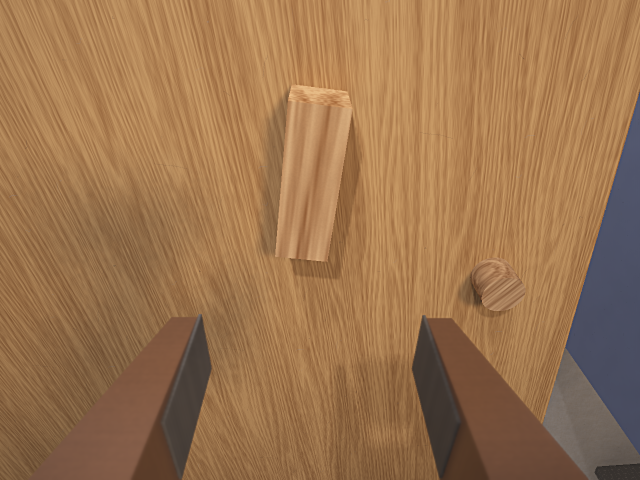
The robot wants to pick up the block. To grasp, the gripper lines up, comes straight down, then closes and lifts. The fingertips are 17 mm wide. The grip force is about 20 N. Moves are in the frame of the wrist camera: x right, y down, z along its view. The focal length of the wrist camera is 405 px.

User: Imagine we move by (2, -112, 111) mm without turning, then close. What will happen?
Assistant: The fingers miss it, and close on air.

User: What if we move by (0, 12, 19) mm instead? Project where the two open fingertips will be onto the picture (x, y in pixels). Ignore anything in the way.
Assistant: (226, 371) and (399, 372)

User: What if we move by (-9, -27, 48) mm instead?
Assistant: (218, 227) and (355, 228)

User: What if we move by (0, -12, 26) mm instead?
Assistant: (232, 277) and (394, 278)
